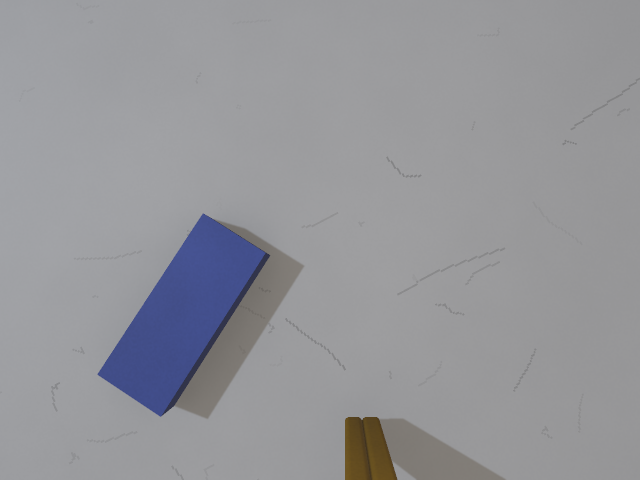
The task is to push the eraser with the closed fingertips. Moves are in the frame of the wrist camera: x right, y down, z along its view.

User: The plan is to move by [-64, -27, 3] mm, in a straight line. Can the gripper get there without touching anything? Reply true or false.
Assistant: false
